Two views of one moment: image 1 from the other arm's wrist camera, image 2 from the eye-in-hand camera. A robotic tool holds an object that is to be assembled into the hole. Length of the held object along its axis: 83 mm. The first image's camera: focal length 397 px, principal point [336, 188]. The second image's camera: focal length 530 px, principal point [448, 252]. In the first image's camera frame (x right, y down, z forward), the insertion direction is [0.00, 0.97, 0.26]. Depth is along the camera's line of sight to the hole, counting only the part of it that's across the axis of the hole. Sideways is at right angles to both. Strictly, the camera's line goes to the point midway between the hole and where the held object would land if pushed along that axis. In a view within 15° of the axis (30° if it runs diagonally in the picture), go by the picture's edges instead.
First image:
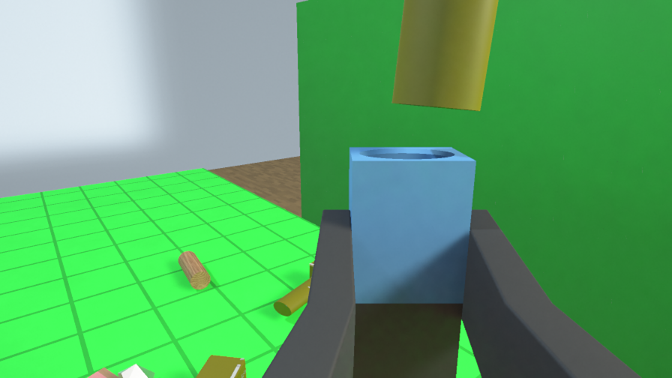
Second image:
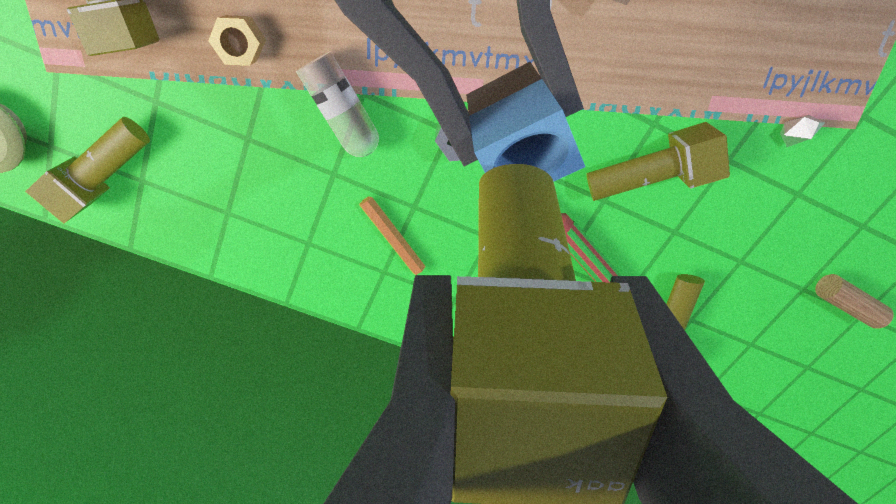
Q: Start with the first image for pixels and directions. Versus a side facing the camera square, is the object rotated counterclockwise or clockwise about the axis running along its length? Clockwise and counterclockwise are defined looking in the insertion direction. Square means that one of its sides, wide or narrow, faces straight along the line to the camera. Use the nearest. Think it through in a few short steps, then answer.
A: Across its tip, its midline runs from [393, 103] to [479, 110]
Square to the camera, that would run from [391, 102] to [479, 111]
So it's rolled about 14° clockwise
Answer: Clockwise

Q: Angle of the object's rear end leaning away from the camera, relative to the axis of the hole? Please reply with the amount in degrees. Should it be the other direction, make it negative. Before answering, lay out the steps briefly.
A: Tip at [434, 106]
20 mm back along its center line: [447, 15]
If it were straight, that would be at [440, 14]
The difference has a component of 1.1 px away from the camera
At about 0.77 px/mm, that's 1.1 / 0.77 = 1.4 mm
Its rear end leans asin(1.4 / 20) = 4° that way, so its tip points toward the camera
Answer: 4

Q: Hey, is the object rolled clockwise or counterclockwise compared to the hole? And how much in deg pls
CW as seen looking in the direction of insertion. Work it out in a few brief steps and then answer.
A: Across its tip, its midline runs from [393, 103] to [479, 110]
Matched to the hole, that would run from [391, 102] to [477, 111]
So it's rolled about 28° clockwise
Answer: Clockwise, 28°

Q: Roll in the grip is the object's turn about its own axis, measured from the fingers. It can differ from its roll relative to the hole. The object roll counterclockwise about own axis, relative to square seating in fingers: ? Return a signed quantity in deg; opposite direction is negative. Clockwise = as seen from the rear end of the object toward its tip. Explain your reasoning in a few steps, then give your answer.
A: Across its tip, its midline runs from [393, 103] to [479, 110]
Square in the fingers, that would run from [393, 103] to [479, 110]
So it's rolled about 0°
Answer: 0

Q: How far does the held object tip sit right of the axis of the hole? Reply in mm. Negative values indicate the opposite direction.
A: 5.8

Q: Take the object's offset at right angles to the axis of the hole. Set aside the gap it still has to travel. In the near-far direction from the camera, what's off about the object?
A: It's too far from the camera.

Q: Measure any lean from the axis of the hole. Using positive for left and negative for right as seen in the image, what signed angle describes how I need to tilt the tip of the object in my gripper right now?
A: -5°

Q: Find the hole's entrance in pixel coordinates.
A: [406, 153]

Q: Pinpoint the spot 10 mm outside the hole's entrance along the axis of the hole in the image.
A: [408, 111]

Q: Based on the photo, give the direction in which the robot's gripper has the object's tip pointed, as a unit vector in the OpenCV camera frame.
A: [-0.09, 0.97, 0.21]

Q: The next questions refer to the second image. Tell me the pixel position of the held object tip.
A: [516, 184]

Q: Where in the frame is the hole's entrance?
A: [530, 159]

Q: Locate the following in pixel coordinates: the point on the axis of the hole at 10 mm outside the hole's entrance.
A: [535, 173]

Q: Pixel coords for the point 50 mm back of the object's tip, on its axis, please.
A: [529, 309]

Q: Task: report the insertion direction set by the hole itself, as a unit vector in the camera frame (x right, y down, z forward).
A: [-0.01, -0.52, 0.85]

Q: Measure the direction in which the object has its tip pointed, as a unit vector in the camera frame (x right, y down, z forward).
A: [0.05, -0.59, 0.80]

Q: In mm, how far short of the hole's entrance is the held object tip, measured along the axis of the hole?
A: 10.9 mm

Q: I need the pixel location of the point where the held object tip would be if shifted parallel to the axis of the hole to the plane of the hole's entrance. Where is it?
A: [511, 169]

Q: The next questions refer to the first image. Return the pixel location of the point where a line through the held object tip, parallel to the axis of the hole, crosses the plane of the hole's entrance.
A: [431, 153]
